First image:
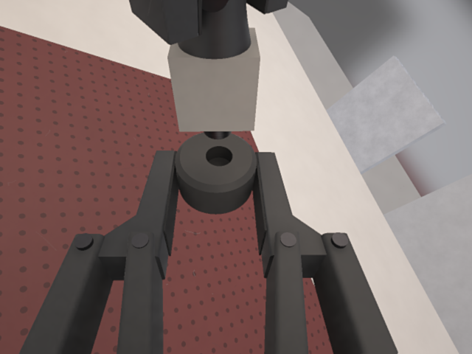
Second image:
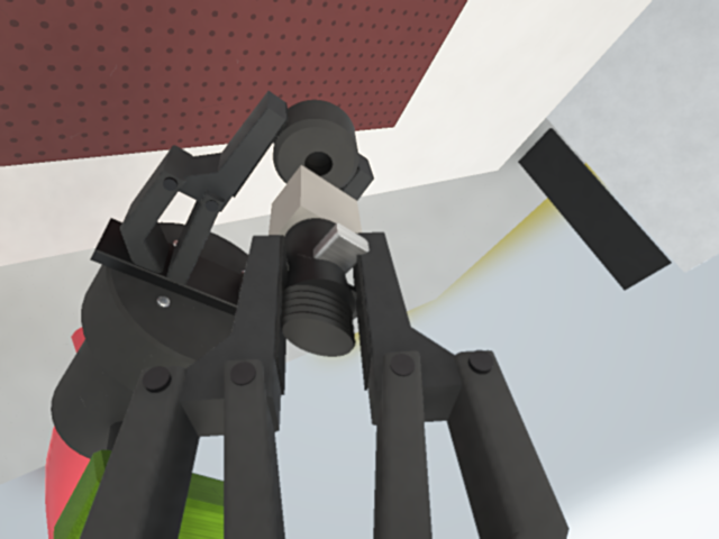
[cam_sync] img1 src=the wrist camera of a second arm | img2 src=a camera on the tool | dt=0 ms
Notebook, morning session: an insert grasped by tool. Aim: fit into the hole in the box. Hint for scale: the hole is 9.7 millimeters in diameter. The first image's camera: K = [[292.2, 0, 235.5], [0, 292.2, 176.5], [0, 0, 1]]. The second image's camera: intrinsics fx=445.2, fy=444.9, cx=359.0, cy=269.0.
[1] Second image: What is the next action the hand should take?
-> Tilt the insert's rear end 4° to the far side, pivoting on its leading end. Shift the insert 1.7 mm right and 1.2 mm to the near side. Then guide it straight in.
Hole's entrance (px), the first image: [219, 155]
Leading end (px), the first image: [217, 130]
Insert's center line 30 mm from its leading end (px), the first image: [214, 32]
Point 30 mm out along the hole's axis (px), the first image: [220, 83]
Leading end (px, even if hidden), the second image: [314, 191]
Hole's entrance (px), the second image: [318, 164]
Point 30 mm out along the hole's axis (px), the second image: [320, 219]
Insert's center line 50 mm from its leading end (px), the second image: [317, 302]
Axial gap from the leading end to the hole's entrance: 14.3 mm
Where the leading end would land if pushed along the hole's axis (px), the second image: [313, 167]
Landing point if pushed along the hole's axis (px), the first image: [217, 160]
